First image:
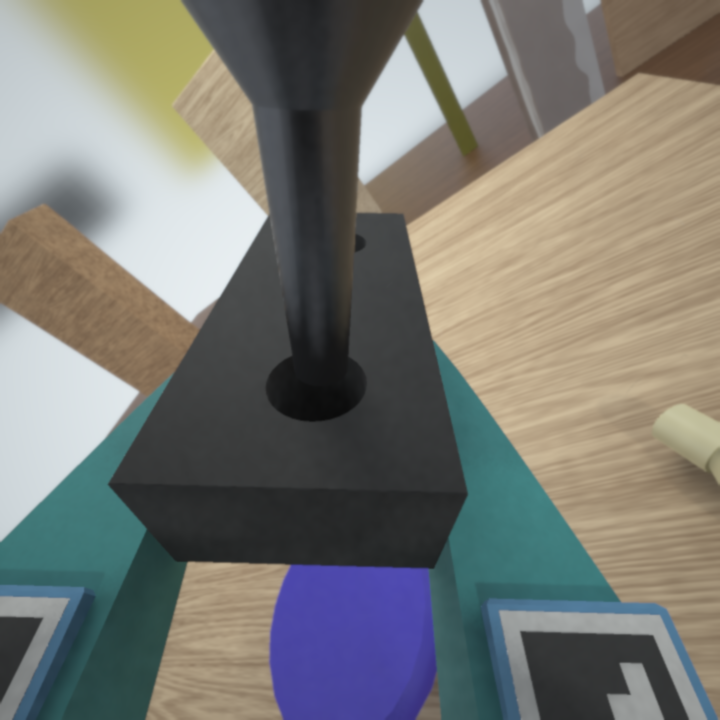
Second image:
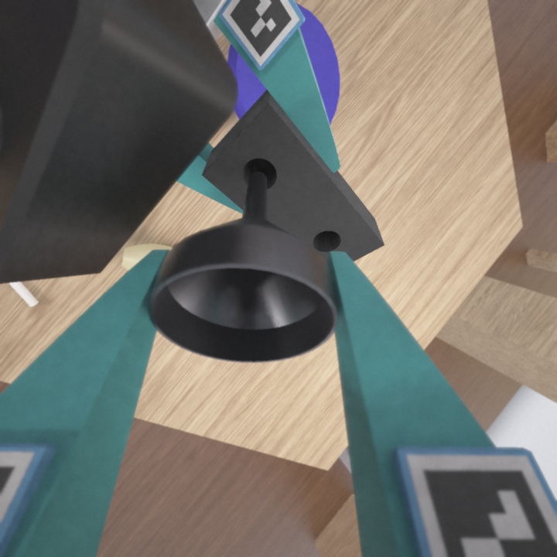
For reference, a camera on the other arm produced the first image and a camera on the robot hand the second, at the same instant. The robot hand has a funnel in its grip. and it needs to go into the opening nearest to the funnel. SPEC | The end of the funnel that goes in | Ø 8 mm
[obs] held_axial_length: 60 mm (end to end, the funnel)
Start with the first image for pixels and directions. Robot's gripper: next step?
It's lined up and straight, so push it straight in.
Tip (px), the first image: (321,367)
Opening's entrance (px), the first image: (316,381)
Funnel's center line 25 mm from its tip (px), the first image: (308,116)
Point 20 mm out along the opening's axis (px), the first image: (303,219)
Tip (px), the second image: (258,180)
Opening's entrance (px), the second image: (259,175)
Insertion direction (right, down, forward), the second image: [0.02, -0.75, 0.66]
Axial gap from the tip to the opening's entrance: 2.4 mm
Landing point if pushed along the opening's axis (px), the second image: (258,176)
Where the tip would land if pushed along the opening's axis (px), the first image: (322,381)
